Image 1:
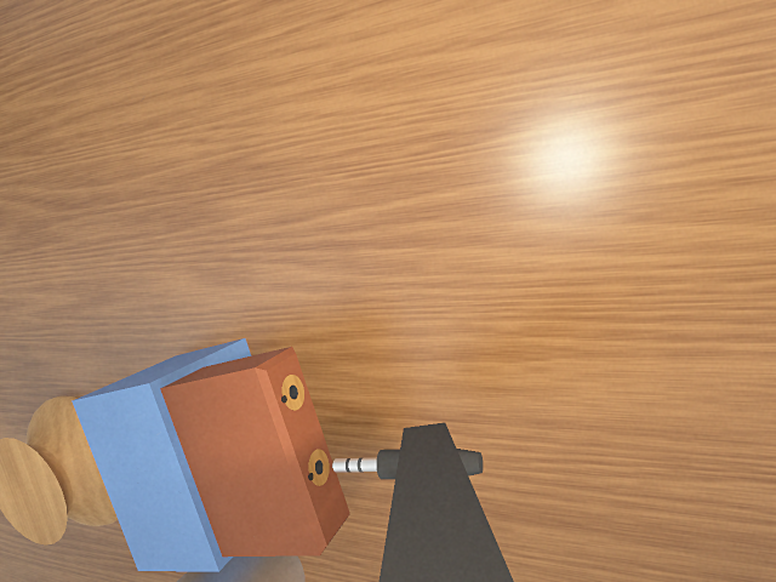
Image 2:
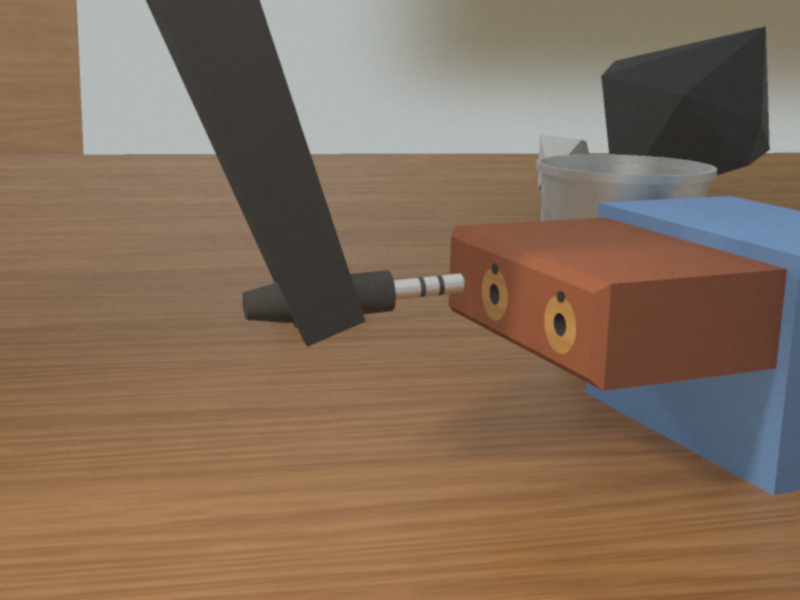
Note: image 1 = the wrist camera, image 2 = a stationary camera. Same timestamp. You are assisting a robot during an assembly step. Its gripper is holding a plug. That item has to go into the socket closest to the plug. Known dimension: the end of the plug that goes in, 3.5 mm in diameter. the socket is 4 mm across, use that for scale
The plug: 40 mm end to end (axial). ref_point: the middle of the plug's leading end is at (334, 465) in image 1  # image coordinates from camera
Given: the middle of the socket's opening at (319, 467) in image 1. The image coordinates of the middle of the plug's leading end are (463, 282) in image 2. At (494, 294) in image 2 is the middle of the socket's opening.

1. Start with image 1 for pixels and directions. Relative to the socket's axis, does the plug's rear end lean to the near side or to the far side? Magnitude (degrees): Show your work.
Tip at (334, 465)
30 mm back along its center line: (441, 463)
If it were straight, that would be at (436, 454)
The difference has a component of 4.5 px to the far side
At about 1.58 px/mm, that's 4.5 / 1.58 = 2.8 mm
Its rear end leans asin(2.8 / 30) = 5° that way, so its tip points to the near side
So: 5 degrees to the far side
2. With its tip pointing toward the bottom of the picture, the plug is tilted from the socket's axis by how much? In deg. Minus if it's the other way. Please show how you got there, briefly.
Tip at (334, 465)
30 mm back along its center line: (441, 463)
If it were straight, that would be at (436, 454)
The difference has a component of 9.1 px toward the bottom of the picture
At about 4.29 px/mm, that's 9.1 / 4.29 = 2.1 mm
Its rear end leans asin(2.1 / 30) = 4° that way, so its tip points toward the top of the picture
So: -4
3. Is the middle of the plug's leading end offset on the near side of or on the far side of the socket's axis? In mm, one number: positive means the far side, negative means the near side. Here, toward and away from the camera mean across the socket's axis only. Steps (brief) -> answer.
Image 1: tip at (334, 465), socket at (319, 467)
Image 2: tip at (463, 282), socket at (494, 294)
Let g be the gap along the axis, d the offset away from image 1's camera, and s the offset downward in image 1
s ≈ -0.1 mm
In image 1 it looks 4.1 mm out along the axis: 0.81 g + 0.58 d = 4.1
In image 2 it looks -2.5 mm across the axis (down is positive): 0.74 d - 0.67 s = -2.5
Solving: g = 7.5 mm, d = -3.5 mm
So: -3.5
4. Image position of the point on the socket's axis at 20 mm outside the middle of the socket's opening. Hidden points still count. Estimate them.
(380, 460)
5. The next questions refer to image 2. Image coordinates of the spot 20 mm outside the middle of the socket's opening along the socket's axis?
(396, 302)
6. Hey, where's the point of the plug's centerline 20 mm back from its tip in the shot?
(357, 294)
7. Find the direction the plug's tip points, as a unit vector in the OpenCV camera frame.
[0.95, -0.10, 0.29]
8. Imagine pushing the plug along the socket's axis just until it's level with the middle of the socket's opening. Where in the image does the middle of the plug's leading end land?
(499, 280)
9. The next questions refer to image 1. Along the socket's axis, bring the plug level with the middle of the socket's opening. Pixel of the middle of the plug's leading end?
(311, 467)
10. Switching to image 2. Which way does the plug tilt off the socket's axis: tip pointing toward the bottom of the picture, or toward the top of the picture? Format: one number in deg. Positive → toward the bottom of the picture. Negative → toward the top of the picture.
-1
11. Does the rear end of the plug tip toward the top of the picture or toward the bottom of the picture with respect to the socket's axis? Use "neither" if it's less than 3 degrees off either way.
neither
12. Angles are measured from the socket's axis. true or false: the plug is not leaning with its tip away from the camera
true
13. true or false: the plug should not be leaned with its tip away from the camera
false
